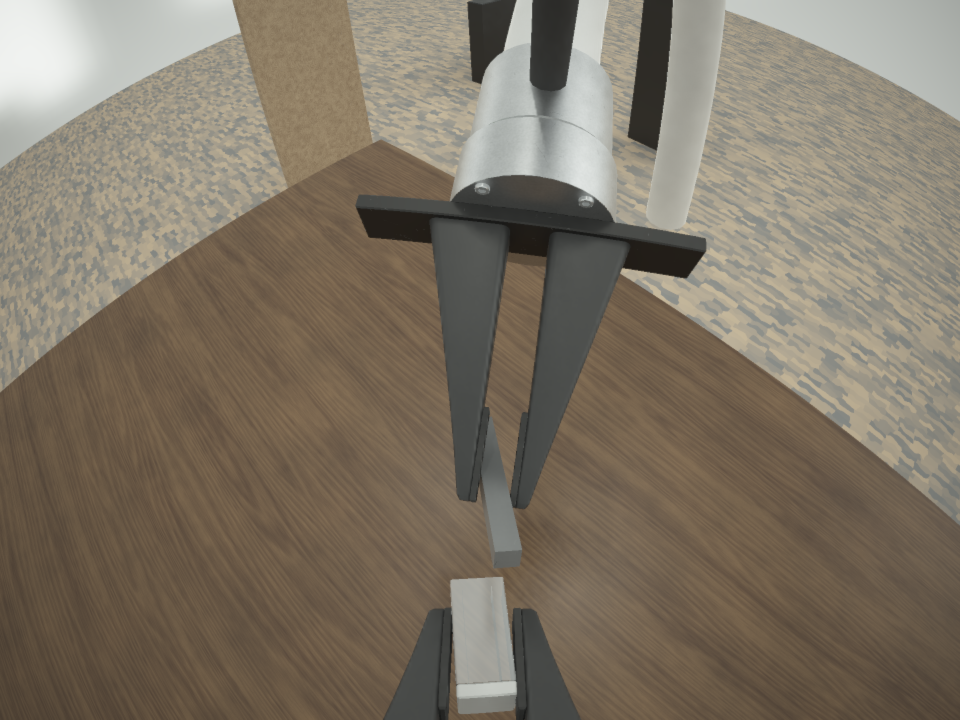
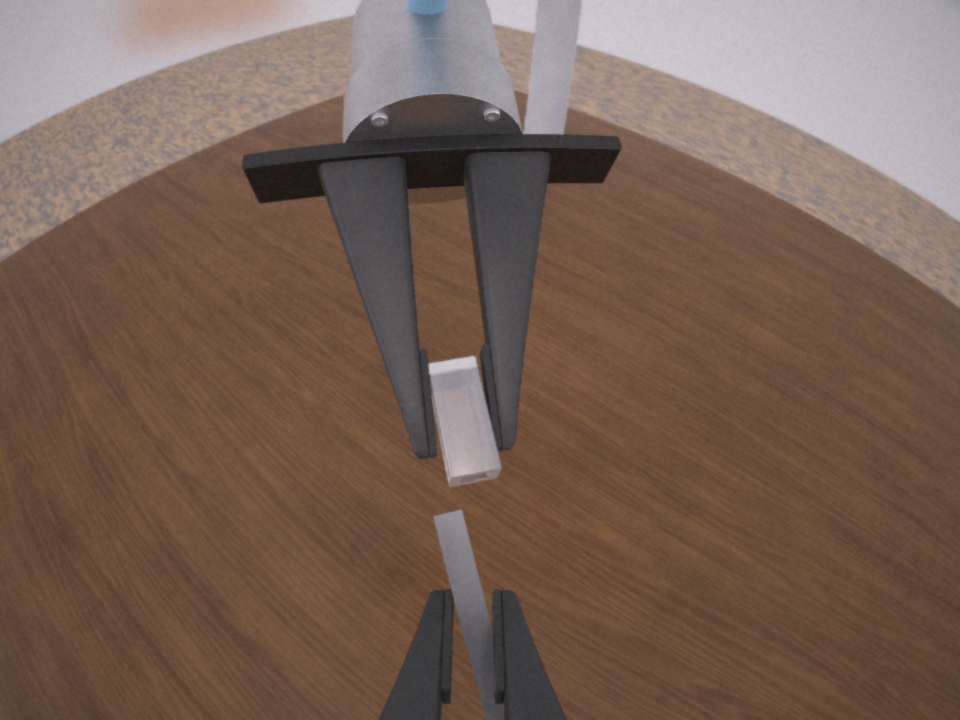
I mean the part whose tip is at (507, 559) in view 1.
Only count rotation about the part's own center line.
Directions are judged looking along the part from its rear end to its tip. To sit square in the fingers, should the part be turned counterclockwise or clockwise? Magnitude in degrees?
2° counterclockwise
